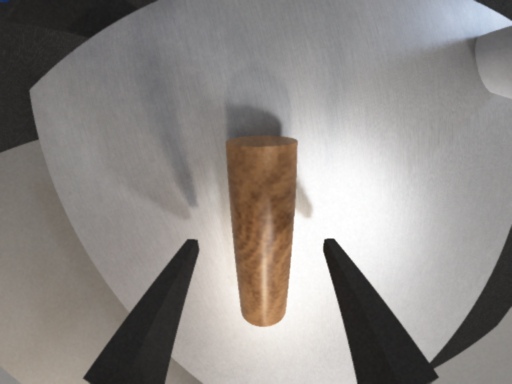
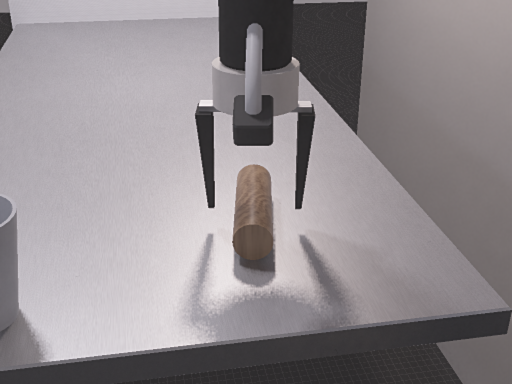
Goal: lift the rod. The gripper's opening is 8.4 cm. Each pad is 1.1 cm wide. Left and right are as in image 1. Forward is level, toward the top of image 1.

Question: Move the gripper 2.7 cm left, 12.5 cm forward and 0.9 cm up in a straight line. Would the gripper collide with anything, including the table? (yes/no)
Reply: no
